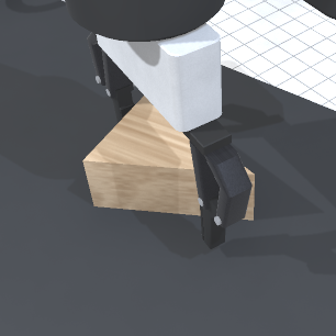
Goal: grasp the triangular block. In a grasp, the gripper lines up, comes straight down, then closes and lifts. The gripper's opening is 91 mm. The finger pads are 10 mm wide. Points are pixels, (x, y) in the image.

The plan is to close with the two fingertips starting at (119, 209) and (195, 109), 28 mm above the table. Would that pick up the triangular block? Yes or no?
Yes
